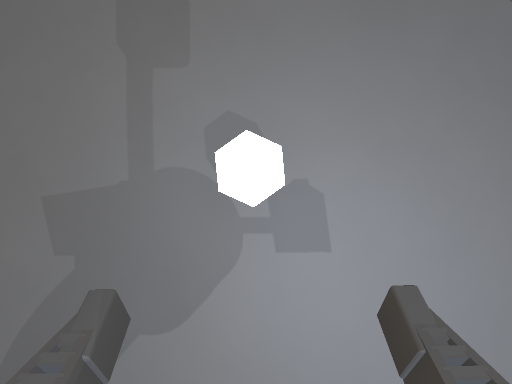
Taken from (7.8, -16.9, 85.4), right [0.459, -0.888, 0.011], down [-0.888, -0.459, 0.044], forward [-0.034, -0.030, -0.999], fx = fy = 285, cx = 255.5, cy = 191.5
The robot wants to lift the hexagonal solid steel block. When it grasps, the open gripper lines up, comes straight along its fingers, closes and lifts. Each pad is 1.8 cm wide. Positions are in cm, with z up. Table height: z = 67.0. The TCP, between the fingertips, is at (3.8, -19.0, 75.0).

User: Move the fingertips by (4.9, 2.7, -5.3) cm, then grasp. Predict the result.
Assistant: It's held firmly, and lifts cleanly.

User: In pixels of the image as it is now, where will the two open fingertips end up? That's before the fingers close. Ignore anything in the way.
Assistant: (162, 161) and (338, 159)

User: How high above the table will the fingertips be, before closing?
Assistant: 2.7 cm
